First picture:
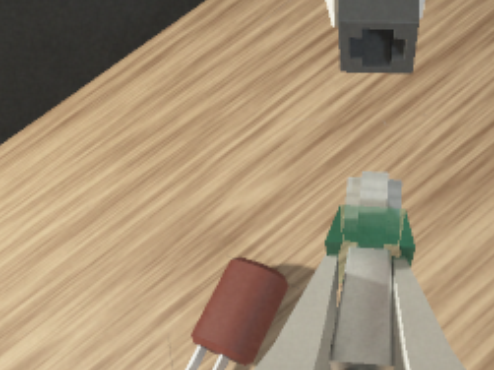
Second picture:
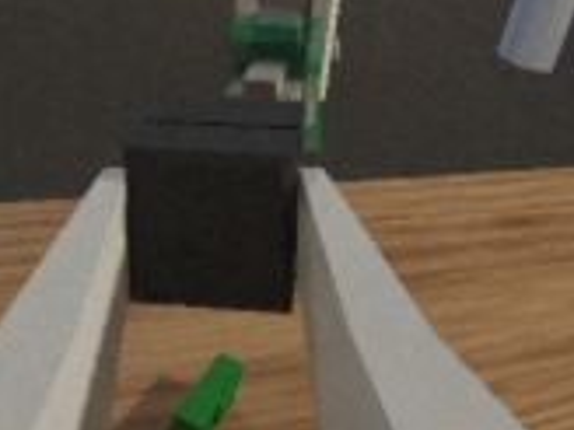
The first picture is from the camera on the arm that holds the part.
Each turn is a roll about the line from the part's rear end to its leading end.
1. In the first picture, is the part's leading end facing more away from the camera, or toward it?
Away

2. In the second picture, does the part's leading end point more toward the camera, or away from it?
Toward
